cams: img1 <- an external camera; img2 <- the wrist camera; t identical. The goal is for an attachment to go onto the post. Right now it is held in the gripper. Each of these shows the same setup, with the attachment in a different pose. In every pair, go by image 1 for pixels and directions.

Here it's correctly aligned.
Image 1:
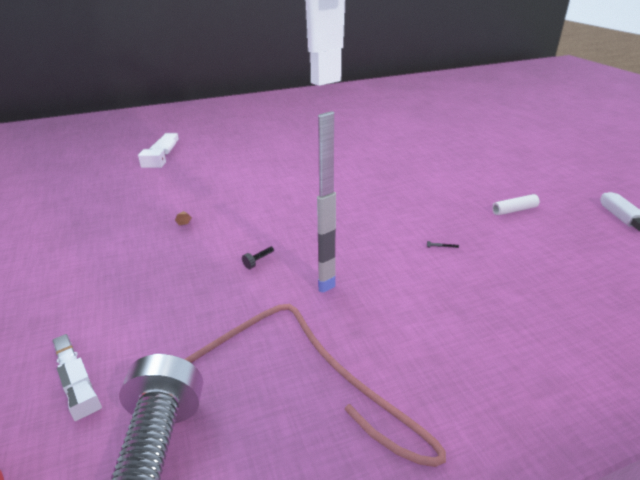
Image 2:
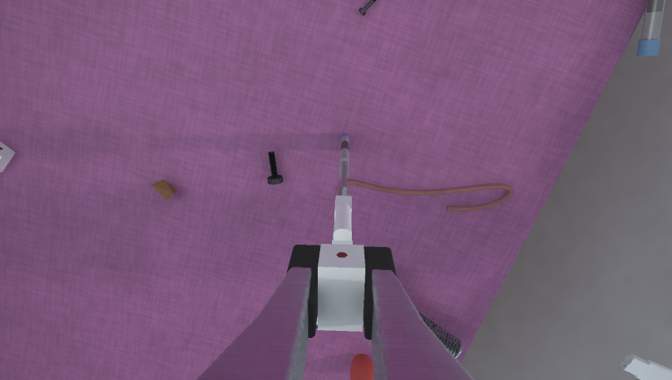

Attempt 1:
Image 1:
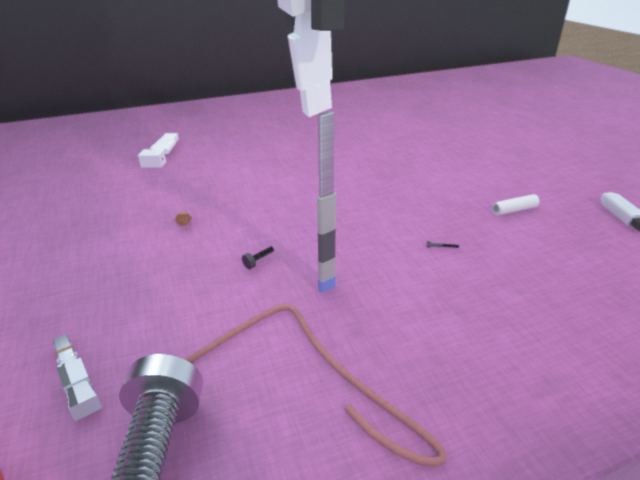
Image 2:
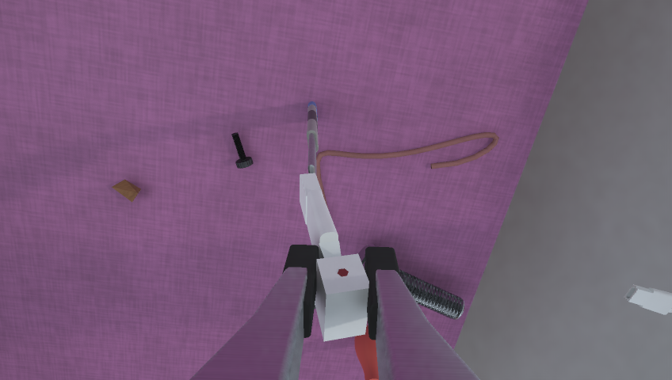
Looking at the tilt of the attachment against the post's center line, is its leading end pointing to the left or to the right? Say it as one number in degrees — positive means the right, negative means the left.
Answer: 4.1
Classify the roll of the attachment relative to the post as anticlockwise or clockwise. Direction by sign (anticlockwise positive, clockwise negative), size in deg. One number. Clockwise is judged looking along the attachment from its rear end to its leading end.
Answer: -7.3
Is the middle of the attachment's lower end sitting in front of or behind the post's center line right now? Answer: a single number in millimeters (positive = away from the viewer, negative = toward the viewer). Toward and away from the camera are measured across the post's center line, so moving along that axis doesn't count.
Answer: -0.3
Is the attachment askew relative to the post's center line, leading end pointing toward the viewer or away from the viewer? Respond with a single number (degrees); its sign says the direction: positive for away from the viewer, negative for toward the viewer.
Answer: 14.7
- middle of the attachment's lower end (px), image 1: (317, 109)
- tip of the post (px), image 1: (326, 113)
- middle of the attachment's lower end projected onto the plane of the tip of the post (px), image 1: (317, 113)

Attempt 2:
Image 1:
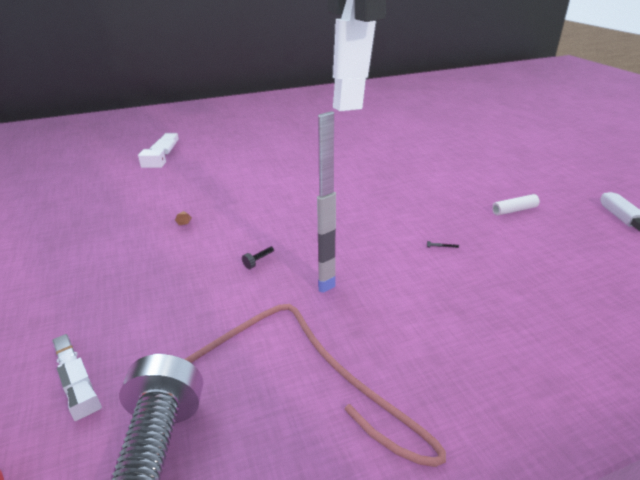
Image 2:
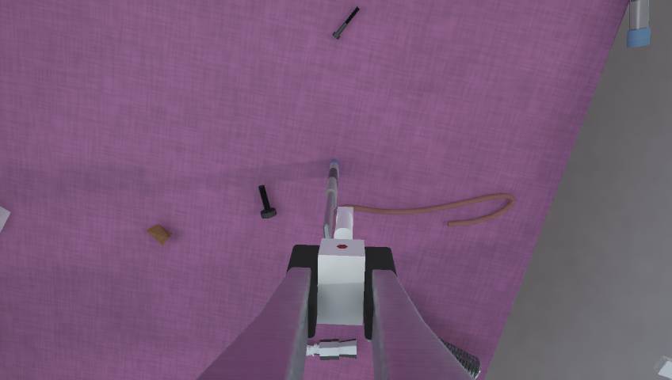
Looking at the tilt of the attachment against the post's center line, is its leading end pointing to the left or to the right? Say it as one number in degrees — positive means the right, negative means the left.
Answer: -4.4
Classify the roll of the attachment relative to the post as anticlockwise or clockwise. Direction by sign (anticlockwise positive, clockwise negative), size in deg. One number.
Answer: -6.4
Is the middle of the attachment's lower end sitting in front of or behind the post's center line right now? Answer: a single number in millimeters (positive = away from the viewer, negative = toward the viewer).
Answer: -2.5
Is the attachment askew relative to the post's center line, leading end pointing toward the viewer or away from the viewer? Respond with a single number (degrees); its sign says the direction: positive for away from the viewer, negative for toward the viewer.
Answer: -3.7
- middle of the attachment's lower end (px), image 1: (347, 108)
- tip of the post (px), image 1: (326, 113)
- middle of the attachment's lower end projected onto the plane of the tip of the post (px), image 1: (347, 114)

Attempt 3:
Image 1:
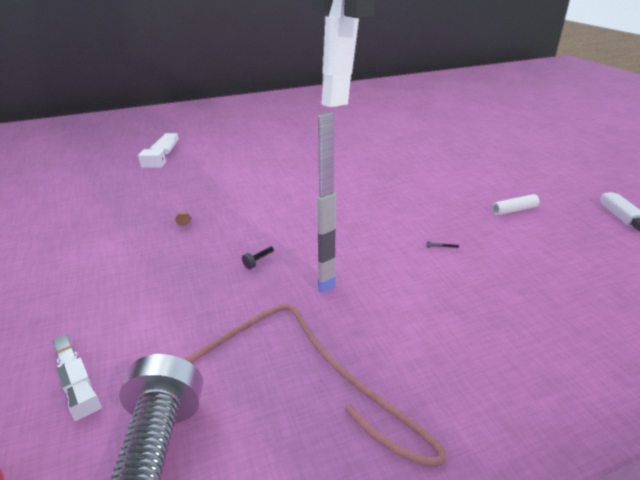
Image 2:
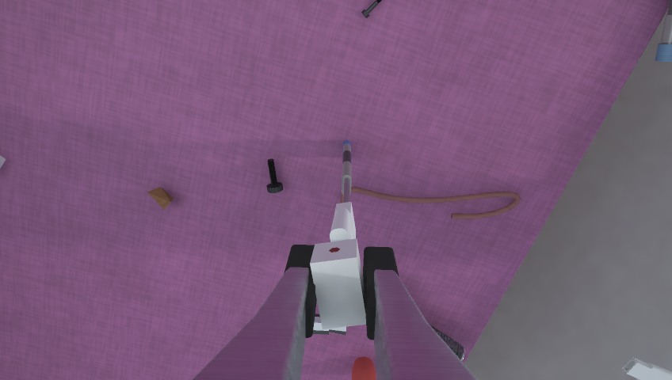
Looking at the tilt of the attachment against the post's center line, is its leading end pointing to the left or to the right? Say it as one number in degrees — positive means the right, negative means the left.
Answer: -5.0
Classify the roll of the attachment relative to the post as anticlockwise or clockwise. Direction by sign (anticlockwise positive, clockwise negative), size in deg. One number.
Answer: 10.5
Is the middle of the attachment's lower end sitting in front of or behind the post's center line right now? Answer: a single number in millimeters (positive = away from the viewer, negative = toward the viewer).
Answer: 3.9
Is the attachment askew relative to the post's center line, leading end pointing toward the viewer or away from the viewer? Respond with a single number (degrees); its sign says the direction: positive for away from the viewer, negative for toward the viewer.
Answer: -6.1
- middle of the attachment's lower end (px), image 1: (334, 104)
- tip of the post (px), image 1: (326, 113)
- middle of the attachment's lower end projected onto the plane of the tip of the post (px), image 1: (334, 110)
